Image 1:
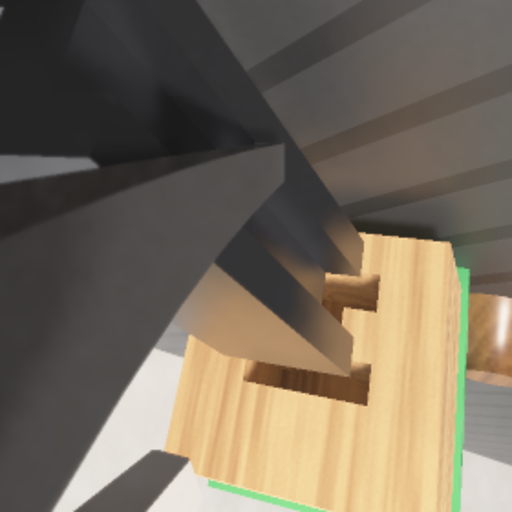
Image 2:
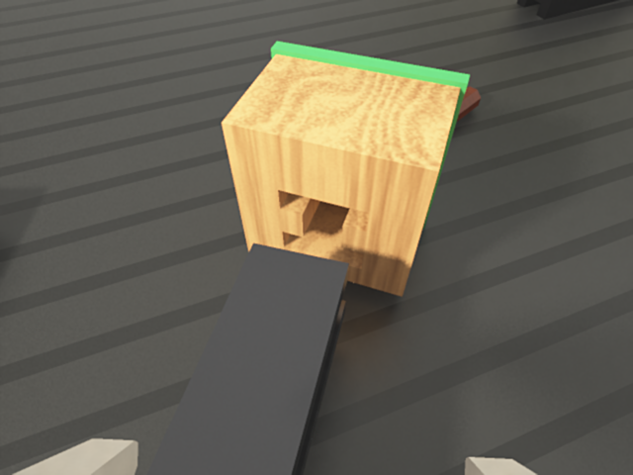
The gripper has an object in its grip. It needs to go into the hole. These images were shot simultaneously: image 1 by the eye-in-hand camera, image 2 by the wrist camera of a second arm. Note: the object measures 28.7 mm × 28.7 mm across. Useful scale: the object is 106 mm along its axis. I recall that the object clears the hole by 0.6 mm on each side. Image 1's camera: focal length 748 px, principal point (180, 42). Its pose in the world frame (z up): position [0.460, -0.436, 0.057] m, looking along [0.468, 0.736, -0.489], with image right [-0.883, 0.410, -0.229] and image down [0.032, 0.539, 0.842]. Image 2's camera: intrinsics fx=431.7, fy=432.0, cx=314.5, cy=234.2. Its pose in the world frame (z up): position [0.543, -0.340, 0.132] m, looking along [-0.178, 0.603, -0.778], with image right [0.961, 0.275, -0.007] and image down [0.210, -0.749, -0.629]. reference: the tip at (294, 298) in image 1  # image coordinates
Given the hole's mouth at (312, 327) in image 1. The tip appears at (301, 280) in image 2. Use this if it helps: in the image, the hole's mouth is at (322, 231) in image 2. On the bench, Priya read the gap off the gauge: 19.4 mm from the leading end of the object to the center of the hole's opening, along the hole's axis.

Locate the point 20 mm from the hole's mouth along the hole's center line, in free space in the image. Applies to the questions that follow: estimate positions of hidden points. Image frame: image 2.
(301, 278)
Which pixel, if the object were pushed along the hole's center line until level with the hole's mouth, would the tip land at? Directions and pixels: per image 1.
(312, 320)
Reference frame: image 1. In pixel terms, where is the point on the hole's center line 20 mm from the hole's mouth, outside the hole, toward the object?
(292, 305)
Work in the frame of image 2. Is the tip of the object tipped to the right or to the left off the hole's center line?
Left
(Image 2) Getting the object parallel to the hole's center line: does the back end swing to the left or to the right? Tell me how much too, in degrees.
Left, 4.2°
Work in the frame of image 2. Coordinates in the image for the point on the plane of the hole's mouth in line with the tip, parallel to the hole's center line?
(322, 234)
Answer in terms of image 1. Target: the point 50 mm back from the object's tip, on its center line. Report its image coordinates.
(206, 216)
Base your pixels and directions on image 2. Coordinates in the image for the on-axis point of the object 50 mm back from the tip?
(243, 447)
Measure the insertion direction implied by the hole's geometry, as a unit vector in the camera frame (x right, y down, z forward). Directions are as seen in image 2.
[0.34, -0.73, 0.59]
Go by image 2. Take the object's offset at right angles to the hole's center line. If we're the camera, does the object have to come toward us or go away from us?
toward us
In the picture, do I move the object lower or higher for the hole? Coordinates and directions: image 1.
Move it lower in the picture.
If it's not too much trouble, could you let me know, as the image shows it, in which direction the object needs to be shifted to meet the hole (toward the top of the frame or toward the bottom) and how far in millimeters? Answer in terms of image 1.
Toward the bottom of the frame, 1.6 mm
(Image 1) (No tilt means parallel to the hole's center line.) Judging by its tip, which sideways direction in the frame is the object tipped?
Right
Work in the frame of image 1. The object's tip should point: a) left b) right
a
